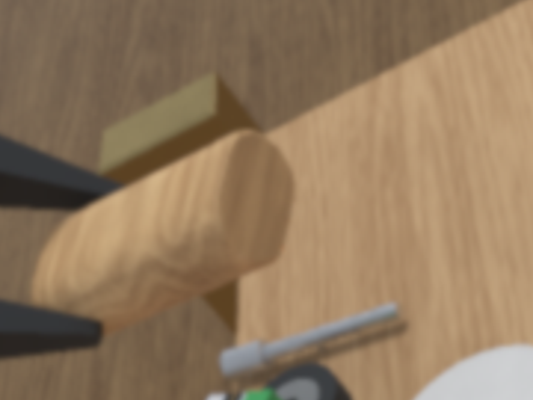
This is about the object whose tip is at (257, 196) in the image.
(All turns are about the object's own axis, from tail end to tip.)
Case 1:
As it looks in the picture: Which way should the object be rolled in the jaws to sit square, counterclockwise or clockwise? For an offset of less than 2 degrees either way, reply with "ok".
Counterclockwise
